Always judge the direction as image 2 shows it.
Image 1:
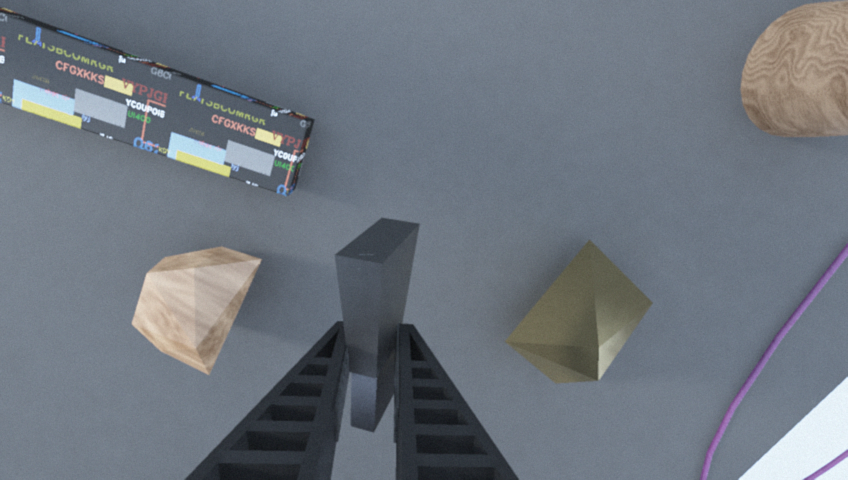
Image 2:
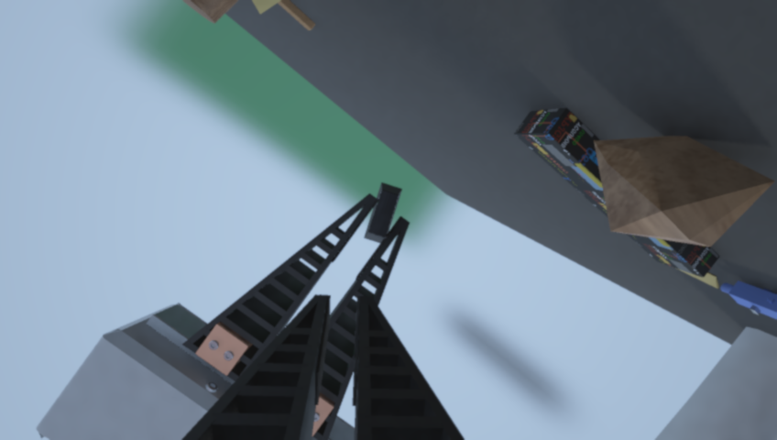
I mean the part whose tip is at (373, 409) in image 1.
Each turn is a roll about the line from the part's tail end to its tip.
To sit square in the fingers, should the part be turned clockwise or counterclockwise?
Clockwise
